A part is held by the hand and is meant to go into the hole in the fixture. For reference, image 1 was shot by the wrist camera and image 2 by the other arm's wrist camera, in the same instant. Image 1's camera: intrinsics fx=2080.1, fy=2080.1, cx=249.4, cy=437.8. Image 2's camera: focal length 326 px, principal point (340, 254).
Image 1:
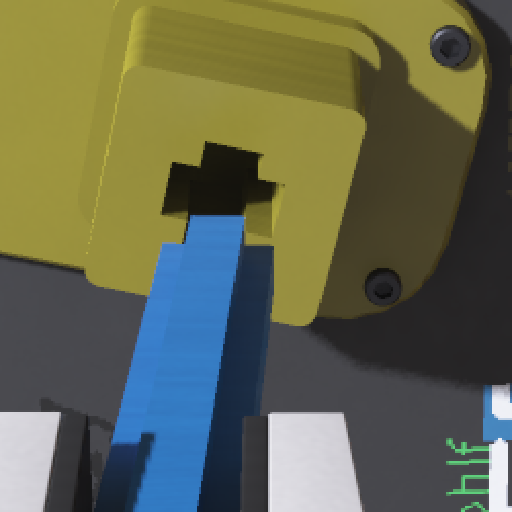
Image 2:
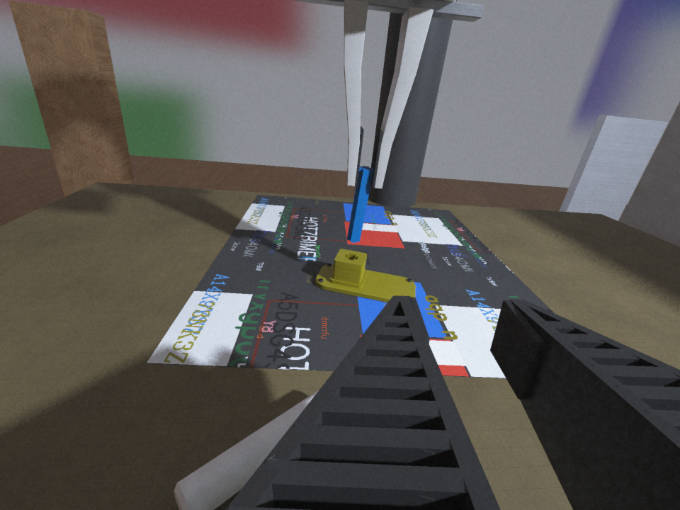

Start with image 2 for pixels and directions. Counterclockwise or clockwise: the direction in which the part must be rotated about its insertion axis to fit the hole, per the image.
clockwise
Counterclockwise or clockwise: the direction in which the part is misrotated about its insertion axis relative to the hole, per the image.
counterclockwise
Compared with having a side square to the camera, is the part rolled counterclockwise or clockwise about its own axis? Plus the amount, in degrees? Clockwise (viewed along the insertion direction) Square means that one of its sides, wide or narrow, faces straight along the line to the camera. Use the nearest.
Hard to tell from this view: probably between 0 deg and 37 deg counterclockwise. A closer look or another angle would help.
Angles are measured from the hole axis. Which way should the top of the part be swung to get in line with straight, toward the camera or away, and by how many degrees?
Away from the camera, 3°
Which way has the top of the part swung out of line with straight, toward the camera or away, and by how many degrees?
Toward the camera, 3°
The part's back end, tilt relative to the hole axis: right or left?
right
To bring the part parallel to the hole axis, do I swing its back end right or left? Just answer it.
left
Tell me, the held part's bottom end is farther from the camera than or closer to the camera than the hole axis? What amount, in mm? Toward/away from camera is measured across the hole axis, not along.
0.0 mm
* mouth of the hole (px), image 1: (222, 199)
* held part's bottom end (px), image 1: (218, 268)
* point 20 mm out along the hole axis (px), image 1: (217, 295)
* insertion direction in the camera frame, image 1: [0.01, -0.50, 0.86]
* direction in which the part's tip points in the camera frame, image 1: [0.06, -0.45, 0.89]
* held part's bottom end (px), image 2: (353, 239)
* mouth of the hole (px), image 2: (351, 256)
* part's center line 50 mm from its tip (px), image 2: (365, 175)
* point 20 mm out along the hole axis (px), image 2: (354, 233)
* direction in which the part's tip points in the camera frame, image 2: [-0.14, 0.86, 0.49]
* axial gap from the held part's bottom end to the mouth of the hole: 14.7 mm
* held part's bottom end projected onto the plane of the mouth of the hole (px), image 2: (351, 256)
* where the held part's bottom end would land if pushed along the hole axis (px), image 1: (222, 199)
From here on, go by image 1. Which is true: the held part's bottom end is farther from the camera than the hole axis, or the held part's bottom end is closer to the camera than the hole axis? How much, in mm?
0.0 mm
